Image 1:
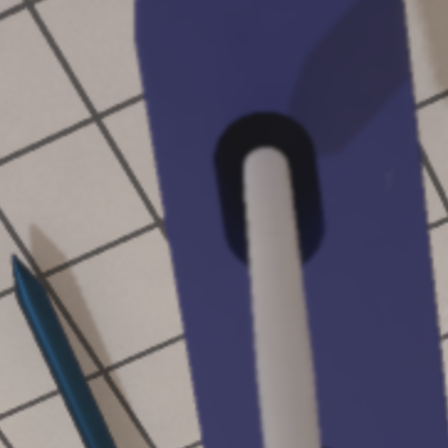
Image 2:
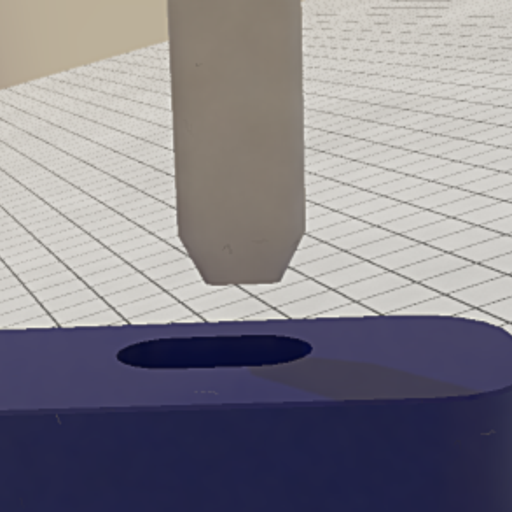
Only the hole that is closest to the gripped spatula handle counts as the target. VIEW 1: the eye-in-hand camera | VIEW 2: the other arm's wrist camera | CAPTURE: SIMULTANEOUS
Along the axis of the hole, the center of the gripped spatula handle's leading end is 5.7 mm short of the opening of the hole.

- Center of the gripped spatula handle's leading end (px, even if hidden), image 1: (267, 188)
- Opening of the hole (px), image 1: (269, 193)
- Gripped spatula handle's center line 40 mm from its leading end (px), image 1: (285, 374)
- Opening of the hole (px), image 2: (213, 351)
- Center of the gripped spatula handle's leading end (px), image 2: (242, 281)
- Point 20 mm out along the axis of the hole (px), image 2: (203, 103)
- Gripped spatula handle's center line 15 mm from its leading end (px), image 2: (236, 92)
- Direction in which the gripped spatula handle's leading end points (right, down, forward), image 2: [0.07, 0.95, 0.30]
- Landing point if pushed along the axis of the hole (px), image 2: (245, 350)
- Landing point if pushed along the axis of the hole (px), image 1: (265, 167)

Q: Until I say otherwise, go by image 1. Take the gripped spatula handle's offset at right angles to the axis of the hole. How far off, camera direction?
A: 2.6 mm too close to the camera.

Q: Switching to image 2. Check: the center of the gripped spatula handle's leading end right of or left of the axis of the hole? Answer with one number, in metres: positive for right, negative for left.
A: 0.0026

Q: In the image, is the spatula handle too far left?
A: No
